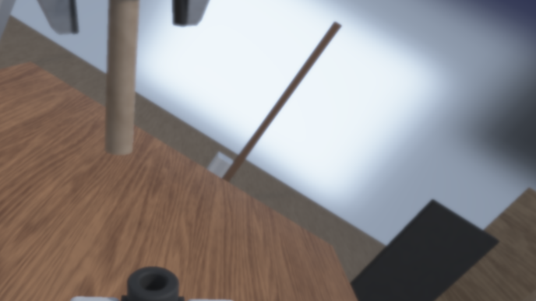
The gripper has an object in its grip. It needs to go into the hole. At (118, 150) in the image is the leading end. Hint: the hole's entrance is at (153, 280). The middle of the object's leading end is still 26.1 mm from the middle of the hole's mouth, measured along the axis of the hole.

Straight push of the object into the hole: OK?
No. Tilt the object's rear end 3° to the left, pivoting on its leading end. Move the object 6.6 mm to the right and 4.5 mm nearer to the camera. Then guide it straight in.
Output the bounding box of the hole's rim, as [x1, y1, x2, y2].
[139, 272, 166, 289]
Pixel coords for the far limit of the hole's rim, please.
(152, 272)
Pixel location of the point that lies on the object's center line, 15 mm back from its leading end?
(121, 68)
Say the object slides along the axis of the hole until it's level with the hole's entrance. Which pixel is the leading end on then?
(120, 267)
